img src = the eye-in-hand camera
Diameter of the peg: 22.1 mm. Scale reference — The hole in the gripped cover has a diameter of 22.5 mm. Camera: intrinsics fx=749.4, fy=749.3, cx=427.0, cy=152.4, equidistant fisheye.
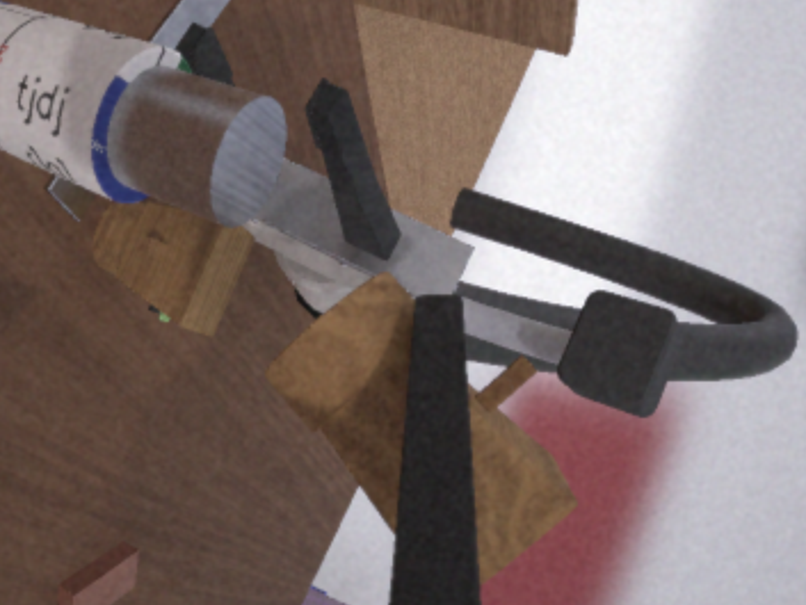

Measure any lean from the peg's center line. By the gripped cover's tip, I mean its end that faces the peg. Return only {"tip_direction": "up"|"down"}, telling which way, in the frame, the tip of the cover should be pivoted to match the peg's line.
{"tip_direction": "down"}
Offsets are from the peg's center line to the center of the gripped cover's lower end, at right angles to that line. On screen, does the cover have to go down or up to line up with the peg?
Up
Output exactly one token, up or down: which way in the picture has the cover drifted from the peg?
down
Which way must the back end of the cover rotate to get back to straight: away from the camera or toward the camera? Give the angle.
Toward the camera, 9.2°
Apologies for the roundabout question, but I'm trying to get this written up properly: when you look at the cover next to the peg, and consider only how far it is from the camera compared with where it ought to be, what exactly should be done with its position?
Move it closer to the camera
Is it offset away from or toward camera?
Away
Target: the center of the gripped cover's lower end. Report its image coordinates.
(326, 323)
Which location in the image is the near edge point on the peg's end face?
(220, 144)
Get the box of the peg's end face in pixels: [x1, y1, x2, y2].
[210, 96, 286, 227]
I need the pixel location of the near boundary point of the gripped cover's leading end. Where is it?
(304, 329)
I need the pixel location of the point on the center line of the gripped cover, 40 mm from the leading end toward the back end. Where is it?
(474, 488)
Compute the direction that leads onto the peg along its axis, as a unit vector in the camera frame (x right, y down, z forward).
[-0.92, -0.28, 0.27]
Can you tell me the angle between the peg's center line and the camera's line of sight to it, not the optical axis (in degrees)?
61.5°
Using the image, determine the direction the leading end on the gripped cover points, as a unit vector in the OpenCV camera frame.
[-0.66, -0.72, 0.19]
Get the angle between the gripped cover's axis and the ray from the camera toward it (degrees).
83.6°
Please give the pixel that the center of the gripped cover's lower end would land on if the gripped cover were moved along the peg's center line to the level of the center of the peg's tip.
(261, 297)
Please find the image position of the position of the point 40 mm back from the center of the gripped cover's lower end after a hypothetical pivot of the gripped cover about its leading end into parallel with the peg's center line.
(537, 401)
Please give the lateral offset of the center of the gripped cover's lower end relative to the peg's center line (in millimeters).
30.8 mm
